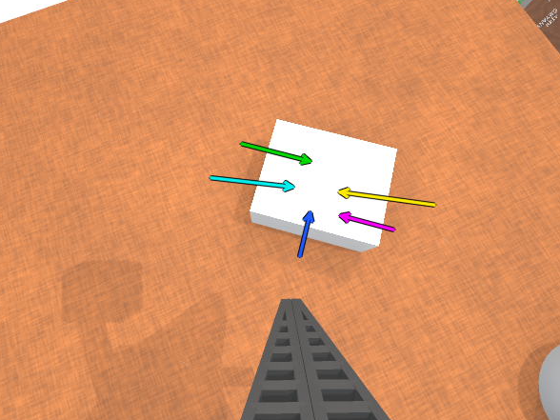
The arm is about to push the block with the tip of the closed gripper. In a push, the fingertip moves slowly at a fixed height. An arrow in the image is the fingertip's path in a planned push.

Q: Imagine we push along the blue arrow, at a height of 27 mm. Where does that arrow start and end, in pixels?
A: From (299, 256) to (310, 213)

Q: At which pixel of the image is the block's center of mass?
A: (320, 187)

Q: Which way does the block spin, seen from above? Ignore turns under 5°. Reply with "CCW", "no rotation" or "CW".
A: no rotation
